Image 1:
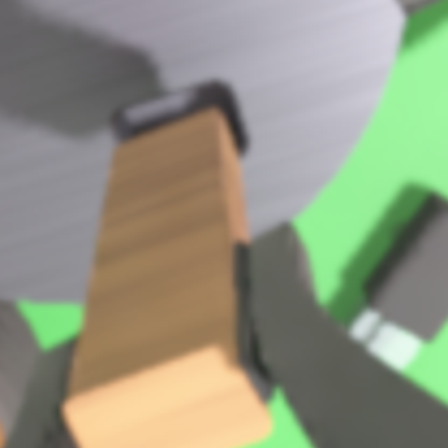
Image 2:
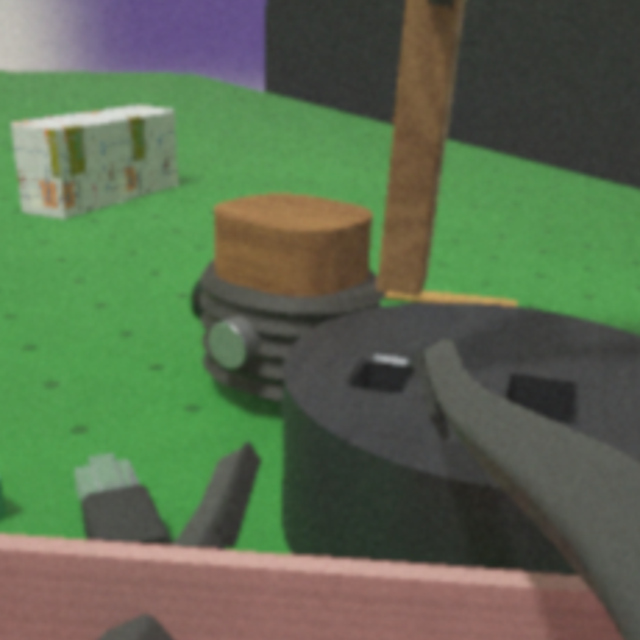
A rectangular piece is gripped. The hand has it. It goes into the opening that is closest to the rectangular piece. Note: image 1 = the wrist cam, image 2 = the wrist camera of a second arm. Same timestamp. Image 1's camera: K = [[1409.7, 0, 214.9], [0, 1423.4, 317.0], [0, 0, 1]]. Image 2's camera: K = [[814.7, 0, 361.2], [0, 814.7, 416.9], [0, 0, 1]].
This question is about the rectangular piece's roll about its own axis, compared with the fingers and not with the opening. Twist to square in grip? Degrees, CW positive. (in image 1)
-8°
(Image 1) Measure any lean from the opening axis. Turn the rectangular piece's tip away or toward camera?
toward
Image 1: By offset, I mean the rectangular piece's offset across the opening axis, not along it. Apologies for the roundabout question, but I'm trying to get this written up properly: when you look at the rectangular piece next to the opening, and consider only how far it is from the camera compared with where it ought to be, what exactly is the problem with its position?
It's too close to the camera
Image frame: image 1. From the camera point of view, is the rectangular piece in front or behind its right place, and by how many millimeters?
In front, 3 mm
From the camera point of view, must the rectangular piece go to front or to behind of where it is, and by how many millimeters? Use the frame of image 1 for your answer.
To behind, 3 mm
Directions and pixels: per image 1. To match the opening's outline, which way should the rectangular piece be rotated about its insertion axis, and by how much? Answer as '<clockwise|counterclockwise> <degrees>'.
clockwise 4
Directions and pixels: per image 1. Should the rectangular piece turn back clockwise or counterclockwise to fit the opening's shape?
clockwise
